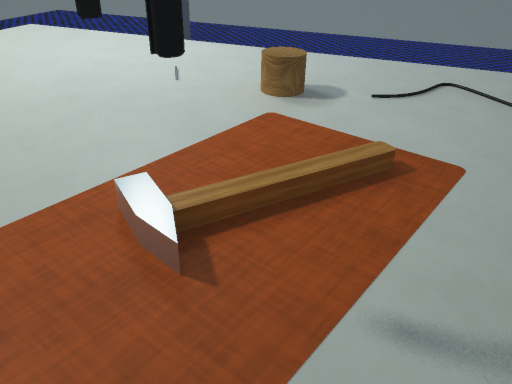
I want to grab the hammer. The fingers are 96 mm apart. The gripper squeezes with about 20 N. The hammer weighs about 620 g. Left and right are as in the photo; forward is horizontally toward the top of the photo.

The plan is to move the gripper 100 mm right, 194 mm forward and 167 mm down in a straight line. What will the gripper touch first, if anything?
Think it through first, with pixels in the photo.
Path of the gripper's tip: (122, 32) to (285, 163)
Height above the table: 167 mm to 0 mm
After 240 mm, a finger hits the hammer at (311, 173).
Answer: The hammer
